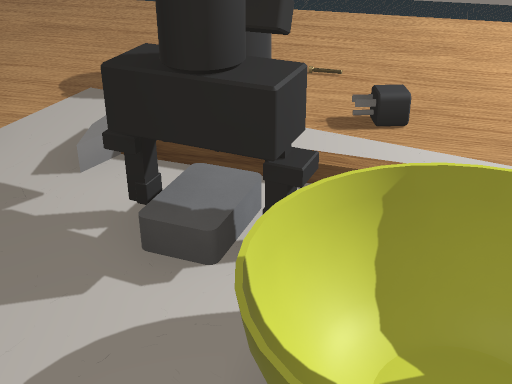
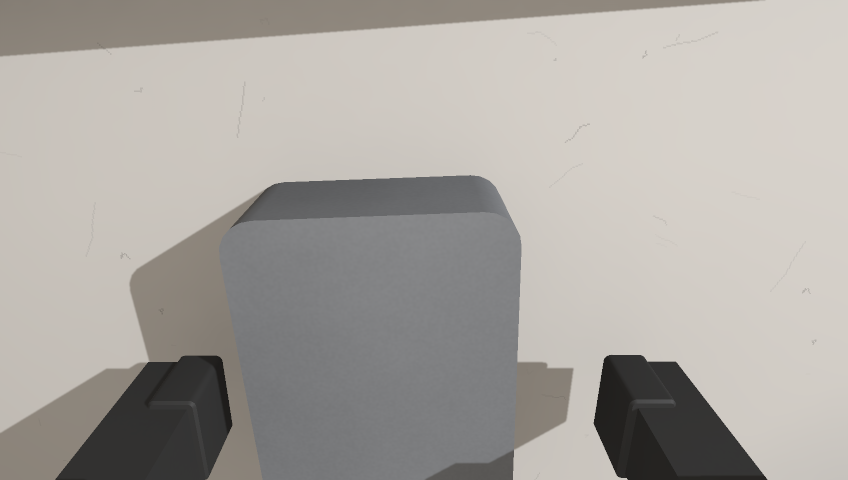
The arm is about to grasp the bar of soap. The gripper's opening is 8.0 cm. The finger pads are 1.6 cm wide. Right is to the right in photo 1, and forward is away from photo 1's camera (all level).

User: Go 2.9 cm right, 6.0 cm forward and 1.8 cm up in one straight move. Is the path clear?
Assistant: Yes.
